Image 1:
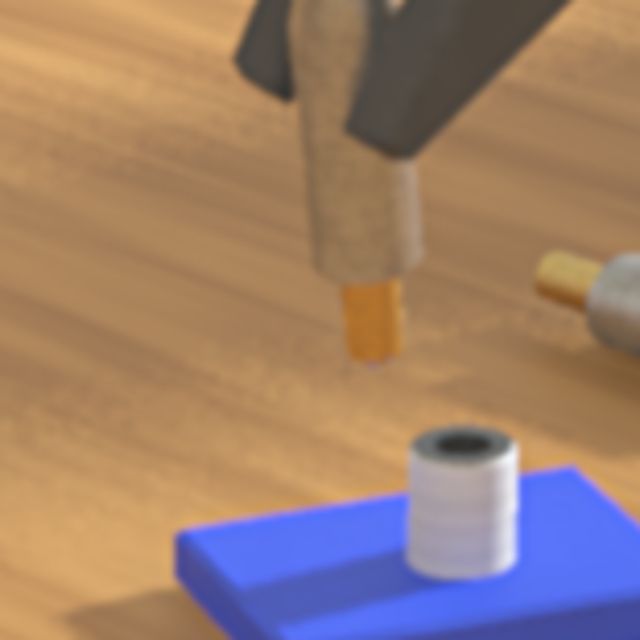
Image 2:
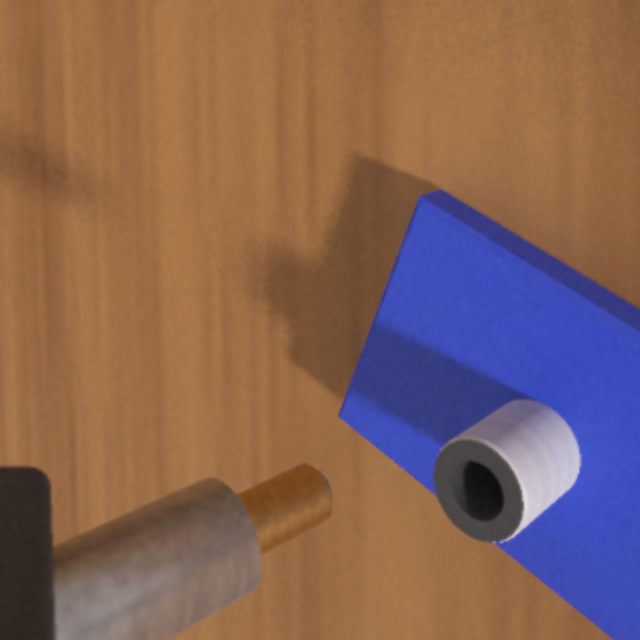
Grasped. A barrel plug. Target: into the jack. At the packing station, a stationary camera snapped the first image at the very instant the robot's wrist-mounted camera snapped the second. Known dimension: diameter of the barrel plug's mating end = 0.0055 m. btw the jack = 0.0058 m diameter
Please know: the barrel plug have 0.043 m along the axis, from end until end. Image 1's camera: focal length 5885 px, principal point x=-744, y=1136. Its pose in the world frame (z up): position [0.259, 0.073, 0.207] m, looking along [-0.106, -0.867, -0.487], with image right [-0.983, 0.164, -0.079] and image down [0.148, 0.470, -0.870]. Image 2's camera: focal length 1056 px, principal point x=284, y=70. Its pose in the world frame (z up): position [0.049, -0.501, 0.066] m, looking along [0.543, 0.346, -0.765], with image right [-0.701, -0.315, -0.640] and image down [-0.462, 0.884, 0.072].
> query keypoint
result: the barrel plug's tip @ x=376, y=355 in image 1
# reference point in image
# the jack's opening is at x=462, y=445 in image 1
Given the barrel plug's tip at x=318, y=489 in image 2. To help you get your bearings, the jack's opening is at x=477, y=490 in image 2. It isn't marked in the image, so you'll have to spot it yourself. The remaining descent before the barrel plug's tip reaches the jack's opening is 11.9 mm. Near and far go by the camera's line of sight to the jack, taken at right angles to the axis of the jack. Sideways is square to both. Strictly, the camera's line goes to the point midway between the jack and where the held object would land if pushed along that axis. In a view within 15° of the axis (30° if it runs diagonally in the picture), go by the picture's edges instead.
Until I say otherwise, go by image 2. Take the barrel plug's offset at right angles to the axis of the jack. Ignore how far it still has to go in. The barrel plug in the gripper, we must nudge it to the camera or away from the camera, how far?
To the camera, 6.5 mm.
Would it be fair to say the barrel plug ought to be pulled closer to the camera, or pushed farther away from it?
pulled
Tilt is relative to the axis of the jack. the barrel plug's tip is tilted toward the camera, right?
yes
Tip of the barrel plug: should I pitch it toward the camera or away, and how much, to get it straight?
Away, 10.2°
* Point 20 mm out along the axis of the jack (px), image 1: x=467, y=252
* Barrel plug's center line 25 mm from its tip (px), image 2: x=84, y=606
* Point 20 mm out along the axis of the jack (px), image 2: x=355, y=582
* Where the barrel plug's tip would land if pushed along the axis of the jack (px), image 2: x=389, y=446
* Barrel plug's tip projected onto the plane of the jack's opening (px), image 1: x=374, y=469
